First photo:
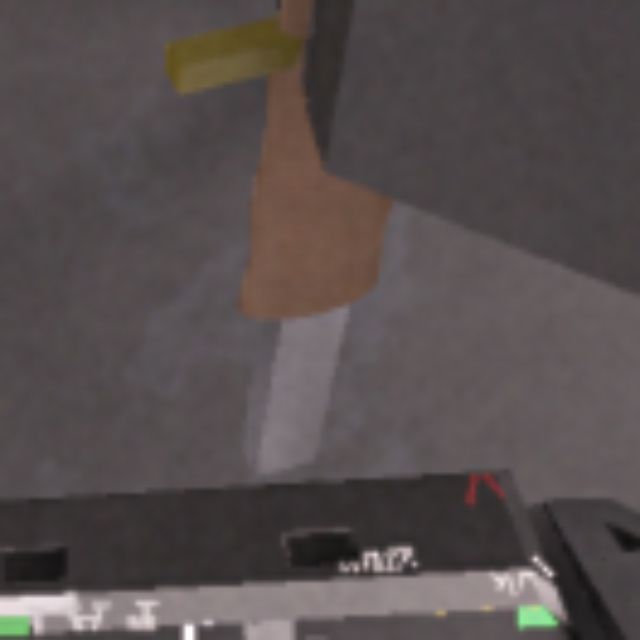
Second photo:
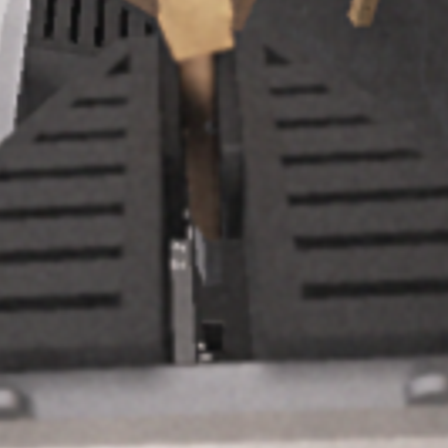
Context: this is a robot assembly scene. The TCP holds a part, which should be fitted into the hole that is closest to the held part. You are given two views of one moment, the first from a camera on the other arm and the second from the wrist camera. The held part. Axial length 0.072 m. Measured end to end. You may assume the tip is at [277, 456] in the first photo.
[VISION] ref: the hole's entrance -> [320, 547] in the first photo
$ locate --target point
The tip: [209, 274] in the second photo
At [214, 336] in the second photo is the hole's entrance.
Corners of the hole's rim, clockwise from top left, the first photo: [284, 533], [349, 529], [357, 561], [291, 565]
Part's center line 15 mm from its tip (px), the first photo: [307, 292]
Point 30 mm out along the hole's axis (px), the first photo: [390, 218]
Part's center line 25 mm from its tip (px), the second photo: [203, 172]
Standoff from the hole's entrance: 11 mm
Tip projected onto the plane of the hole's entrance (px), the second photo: [208, 312]
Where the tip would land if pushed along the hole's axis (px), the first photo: [261, 557]
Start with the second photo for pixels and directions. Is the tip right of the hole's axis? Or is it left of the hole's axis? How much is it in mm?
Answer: 1 mm left
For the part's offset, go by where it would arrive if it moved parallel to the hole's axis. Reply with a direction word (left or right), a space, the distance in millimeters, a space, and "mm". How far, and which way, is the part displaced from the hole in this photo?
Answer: left 1 mm
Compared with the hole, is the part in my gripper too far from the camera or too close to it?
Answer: It's too far from the camera.
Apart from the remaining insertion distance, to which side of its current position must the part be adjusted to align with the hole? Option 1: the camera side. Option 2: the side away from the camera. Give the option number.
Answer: 1
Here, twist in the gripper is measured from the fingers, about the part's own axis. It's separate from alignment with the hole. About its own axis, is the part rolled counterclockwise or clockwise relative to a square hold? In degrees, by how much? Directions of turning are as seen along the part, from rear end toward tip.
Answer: 15° counterclockwise
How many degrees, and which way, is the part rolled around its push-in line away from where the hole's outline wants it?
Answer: 15° counterclockwise.
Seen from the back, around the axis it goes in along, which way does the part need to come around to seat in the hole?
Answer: Clockwise
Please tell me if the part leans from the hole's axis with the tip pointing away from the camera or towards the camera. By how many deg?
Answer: 0°
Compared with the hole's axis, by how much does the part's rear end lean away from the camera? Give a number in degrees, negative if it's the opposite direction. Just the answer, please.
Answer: 0
